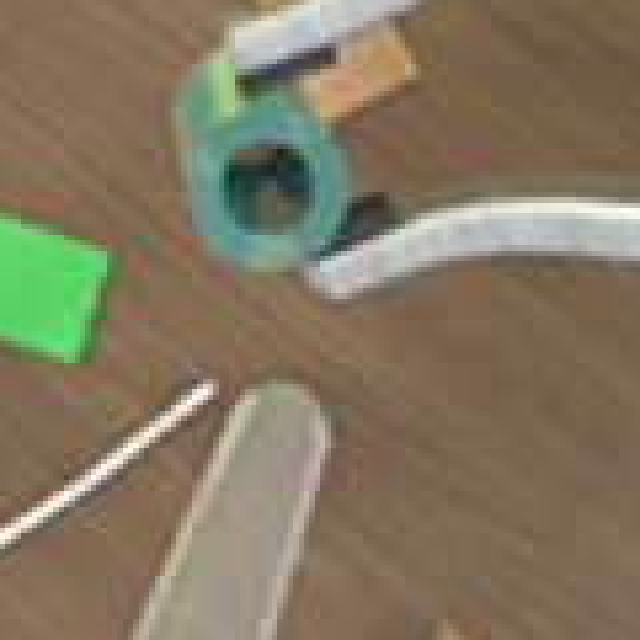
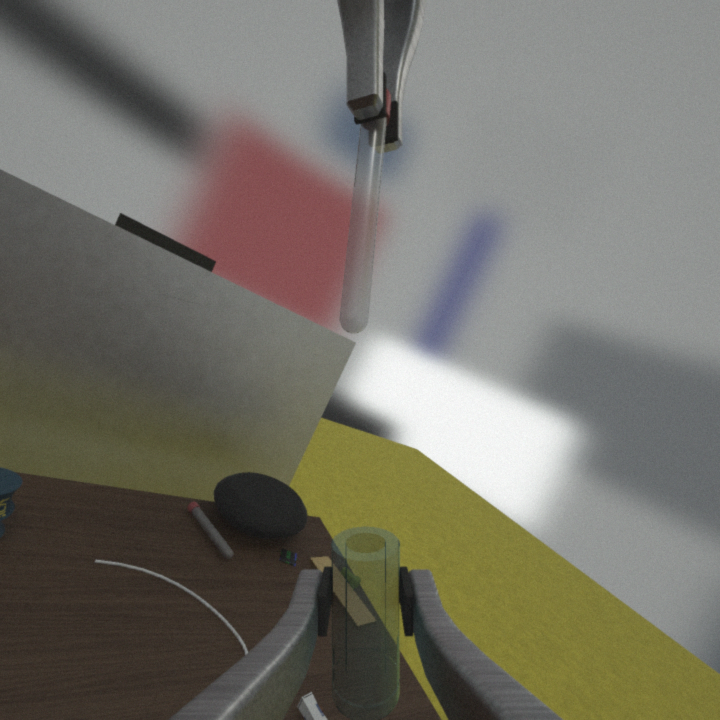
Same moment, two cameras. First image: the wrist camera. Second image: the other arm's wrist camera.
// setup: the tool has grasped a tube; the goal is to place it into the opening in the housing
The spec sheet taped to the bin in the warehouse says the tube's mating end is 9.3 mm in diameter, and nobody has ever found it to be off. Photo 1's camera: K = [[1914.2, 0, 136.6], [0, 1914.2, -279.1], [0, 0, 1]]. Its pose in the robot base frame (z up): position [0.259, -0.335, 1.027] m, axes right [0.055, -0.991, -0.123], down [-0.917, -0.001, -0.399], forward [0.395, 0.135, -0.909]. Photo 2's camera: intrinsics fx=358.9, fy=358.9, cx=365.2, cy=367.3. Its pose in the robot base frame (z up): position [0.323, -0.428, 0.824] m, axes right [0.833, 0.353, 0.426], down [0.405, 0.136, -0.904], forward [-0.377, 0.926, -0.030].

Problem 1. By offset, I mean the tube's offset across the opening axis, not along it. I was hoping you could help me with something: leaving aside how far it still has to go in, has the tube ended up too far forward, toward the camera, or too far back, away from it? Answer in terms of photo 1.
back

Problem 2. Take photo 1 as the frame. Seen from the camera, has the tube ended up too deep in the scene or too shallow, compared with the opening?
Too deep

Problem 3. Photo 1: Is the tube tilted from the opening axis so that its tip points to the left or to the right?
right

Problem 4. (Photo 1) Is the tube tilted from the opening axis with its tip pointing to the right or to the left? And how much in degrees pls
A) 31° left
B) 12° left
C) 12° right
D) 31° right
C

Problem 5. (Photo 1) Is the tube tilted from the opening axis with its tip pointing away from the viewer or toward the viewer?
away
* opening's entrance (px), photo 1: (268, 188)
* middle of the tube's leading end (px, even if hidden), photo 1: (284, 418)
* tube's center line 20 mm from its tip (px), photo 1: (255, 498)
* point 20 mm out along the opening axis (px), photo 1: (282, 229)
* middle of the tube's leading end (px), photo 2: (352, 332)
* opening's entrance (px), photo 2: (365, 542)
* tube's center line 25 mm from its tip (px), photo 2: (359, 261)
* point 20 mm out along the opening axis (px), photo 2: (365, 478)
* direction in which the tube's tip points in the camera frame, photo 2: [-0.09, 0.98, -0.18]
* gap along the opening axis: 65.4 mm
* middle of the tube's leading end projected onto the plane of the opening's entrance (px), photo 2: (352, 532)
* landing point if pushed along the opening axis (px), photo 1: (236, 235)
